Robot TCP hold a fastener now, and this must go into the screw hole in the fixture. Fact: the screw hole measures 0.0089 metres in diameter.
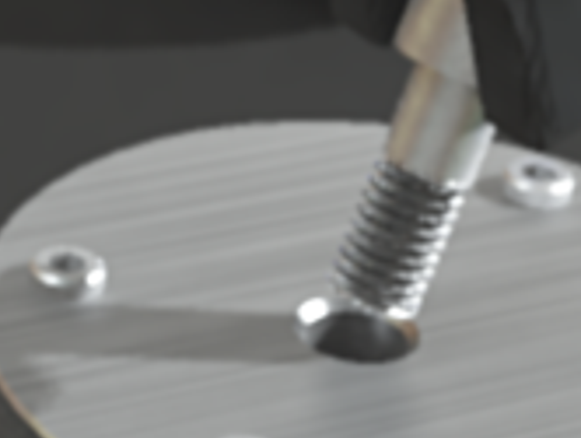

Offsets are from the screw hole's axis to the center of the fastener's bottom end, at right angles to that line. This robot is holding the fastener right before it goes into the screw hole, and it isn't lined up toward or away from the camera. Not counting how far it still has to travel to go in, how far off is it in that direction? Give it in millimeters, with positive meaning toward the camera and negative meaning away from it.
+1.0 mm
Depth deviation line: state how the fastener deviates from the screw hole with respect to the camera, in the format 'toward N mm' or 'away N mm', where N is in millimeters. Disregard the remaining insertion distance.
toward 1.0 mm
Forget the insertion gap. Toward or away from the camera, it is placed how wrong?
Too much toward the camera
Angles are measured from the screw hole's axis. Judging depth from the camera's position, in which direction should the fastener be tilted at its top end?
Toward the camera's position
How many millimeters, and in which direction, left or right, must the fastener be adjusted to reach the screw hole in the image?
0.7 mm, left
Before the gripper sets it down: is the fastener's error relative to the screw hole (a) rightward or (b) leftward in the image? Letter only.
a
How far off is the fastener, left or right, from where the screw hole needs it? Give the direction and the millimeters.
0.7 mm right
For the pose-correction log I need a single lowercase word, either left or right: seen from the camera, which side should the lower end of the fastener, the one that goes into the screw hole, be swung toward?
right
